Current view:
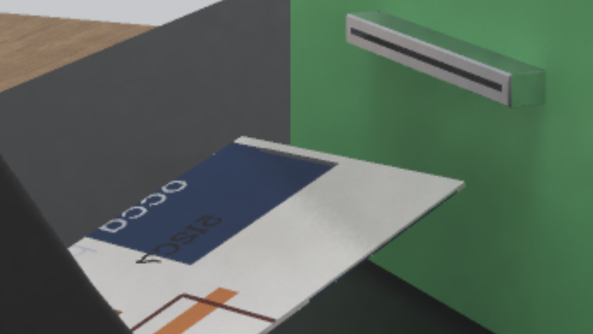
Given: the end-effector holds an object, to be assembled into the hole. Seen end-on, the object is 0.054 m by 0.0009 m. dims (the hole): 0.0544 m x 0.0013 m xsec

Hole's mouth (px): (421, 57)
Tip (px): (349, 159)
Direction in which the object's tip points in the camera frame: [0.68, -0.36, 0.64]
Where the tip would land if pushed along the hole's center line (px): (396, 153)

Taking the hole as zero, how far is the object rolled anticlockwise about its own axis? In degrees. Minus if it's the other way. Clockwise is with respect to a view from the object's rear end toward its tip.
-1

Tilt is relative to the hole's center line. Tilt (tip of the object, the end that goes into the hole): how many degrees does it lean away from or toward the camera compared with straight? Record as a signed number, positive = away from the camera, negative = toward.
16°

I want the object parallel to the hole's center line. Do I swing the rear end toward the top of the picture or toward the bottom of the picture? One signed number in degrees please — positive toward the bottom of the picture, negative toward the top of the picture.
-21

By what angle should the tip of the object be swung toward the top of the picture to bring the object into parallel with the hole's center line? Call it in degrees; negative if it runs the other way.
-21

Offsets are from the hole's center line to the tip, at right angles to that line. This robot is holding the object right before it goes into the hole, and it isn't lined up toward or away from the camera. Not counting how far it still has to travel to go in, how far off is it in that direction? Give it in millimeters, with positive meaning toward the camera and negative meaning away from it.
-14 mm

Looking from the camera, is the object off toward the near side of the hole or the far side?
Far side
